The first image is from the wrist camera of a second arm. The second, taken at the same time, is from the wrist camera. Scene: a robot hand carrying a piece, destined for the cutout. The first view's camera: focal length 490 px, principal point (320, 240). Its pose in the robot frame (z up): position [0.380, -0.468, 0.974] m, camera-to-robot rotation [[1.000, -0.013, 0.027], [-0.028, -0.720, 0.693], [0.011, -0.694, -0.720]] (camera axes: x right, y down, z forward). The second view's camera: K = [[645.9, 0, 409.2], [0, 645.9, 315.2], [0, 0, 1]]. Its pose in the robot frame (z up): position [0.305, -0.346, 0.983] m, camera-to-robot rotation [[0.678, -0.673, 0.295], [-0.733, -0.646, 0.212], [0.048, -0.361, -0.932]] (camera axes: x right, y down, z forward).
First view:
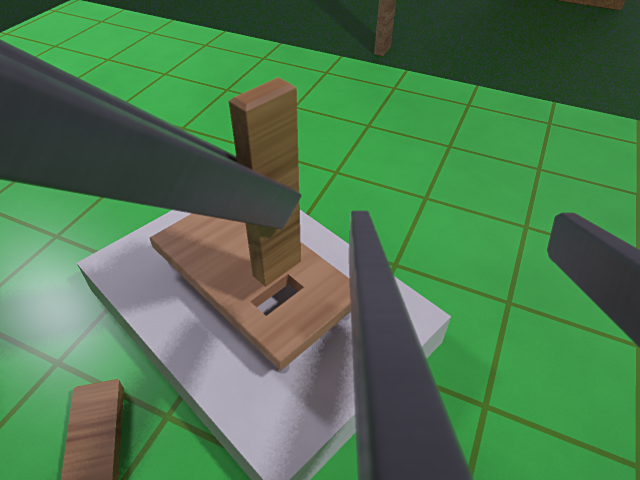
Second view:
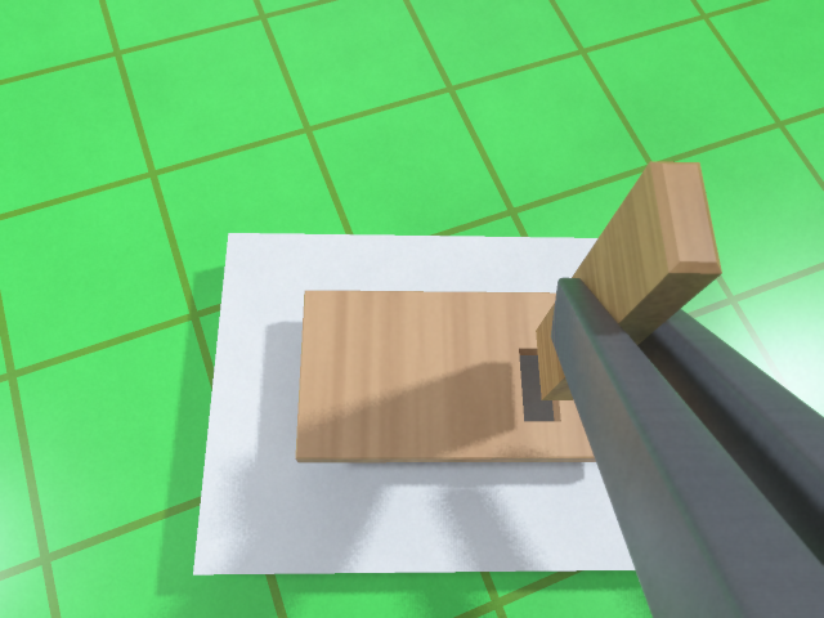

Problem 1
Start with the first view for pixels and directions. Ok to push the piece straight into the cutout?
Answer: Yes. It's lined up and straight, so slide it straight in.
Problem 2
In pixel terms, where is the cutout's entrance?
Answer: (277, 294)
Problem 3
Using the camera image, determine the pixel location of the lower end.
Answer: (277, 270)
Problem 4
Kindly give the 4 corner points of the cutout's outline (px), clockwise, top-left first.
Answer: (250, 301), (288, 273), (304, 287), (266, 316)
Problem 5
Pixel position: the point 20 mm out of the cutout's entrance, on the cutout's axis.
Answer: (274, 261)
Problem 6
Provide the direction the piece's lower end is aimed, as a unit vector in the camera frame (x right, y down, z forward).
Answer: [-0.01, 0.69, 0.72]
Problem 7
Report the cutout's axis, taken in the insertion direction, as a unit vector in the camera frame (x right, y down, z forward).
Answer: [-0.01, 0.69, 0.72]
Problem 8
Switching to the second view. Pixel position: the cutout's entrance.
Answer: (539, 384)
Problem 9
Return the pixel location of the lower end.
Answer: (552, 366)
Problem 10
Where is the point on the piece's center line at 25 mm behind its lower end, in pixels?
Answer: (581, 332)
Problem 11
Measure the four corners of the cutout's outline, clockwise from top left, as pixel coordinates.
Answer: (518, 348), (554, 348), (561, 421), (524, 421)
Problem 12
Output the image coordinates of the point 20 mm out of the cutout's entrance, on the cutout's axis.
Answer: (559, 362)
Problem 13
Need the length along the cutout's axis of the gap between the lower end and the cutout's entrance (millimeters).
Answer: 14.0
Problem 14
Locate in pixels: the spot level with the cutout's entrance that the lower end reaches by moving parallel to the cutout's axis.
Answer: (539, 381)
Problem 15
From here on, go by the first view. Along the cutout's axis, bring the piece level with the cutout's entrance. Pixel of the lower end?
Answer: (279, 293)
